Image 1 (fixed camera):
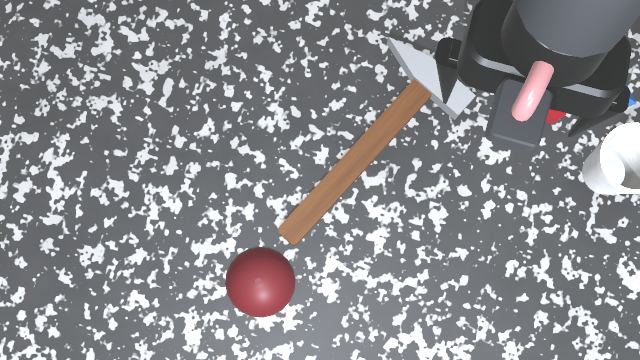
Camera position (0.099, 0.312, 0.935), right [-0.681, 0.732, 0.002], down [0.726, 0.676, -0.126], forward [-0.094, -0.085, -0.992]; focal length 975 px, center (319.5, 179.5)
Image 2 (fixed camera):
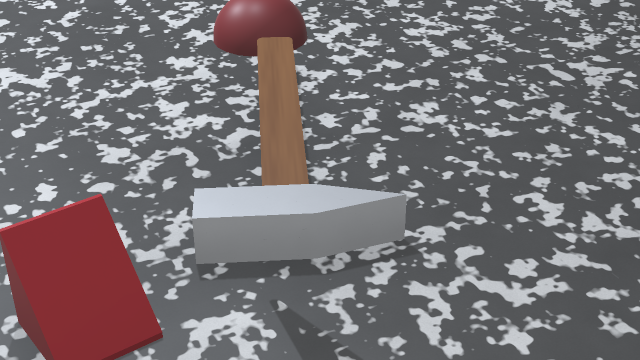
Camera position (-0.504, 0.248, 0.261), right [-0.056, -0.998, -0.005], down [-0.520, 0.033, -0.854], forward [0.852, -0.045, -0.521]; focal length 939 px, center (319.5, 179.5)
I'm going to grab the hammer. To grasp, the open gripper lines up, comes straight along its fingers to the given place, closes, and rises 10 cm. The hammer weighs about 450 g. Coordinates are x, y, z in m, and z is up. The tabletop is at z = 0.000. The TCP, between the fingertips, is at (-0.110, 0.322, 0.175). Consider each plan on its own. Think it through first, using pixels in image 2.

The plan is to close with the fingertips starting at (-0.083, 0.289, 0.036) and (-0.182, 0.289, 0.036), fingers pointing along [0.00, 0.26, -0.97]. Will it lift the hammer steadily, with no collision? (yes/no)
Open fingertips: (195, 130) and (181, 244)
Their height above the table: 0.036 m
Way in: clear.
Between the pads: nothing. They close 0.038 m to the side of it.
Answer: no

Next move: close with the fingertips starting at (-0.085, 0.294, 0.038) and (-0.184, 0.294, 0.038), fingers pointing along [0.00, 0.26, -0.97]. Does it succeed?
Open fingertips: (185, 129) and (169, 242)
Their height above the table: 0.038 m
Way in: clear.
Between the pads: nothing. They close 0.045 m to the side of it.
Answer: No.
